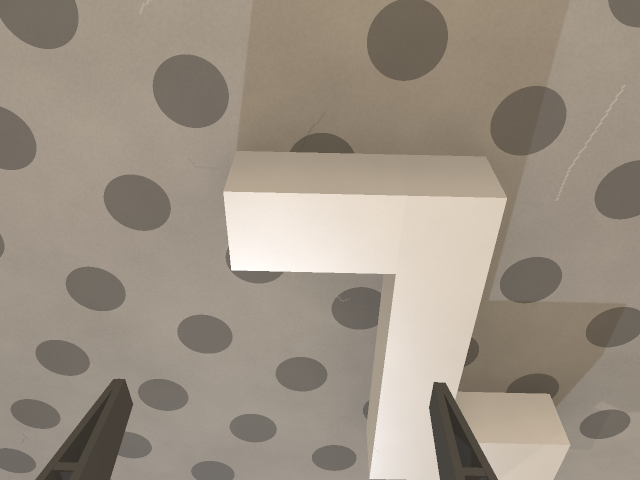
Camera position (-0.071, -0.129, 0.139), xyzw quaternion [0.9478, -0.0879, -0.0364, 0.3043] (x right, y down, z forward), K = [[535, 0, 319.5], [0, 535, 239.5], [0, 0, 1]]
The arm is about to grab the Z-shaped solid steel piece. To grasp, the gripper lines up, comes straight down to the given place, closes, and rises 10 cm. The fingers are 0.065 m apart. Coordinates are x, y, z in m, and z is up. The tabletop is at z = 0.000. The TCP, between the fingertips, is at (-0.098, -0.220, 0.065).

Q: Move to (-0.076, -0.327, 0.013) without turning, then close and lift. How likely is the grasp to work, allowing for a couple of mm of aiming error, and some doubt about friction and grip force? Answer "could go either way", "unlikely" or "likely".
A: unlikely
